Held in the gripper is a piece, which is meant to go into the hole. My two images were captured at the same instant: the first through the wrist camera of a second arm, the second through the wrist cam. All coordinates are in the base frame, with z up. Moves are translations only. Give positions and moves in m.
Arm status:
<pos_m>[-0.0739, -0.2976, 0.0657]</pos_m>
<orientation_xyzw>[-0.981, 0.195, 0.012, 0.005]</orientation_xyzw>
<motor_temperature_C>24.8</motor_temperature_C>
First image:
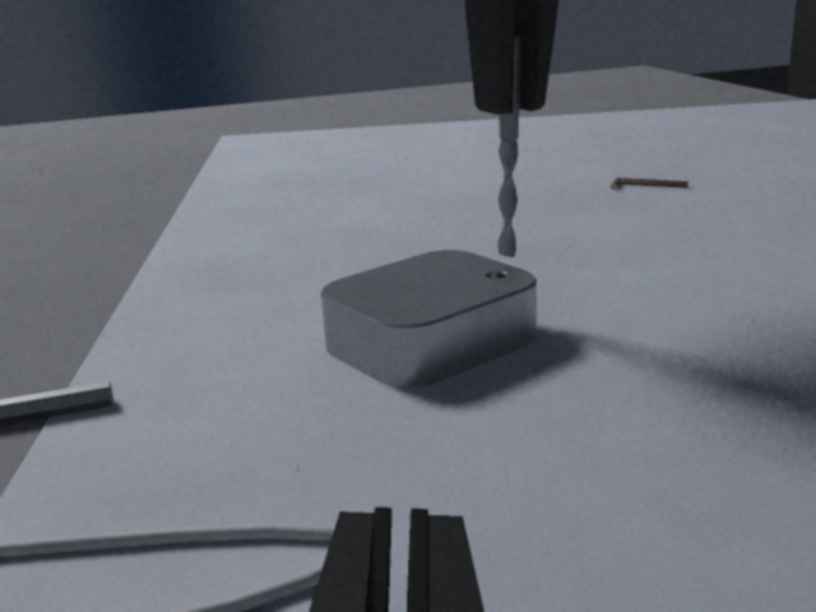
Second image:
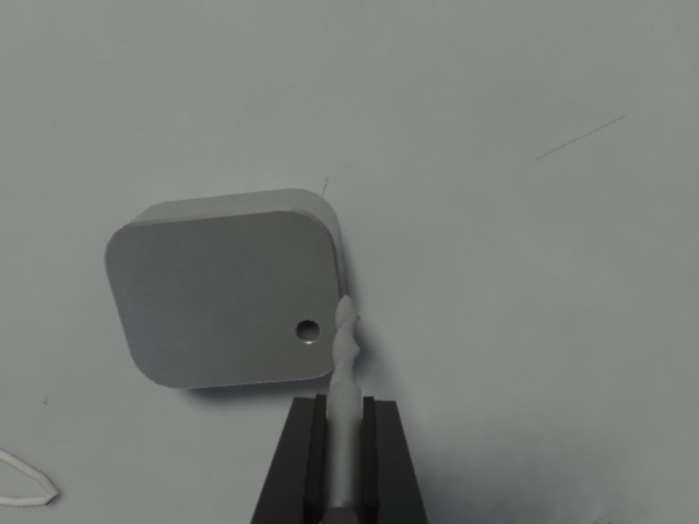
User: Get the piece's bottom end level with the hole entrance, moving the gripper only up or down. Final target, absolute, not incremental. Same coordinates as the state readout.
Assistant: [-0.0739, -0.2976, 0.0638]
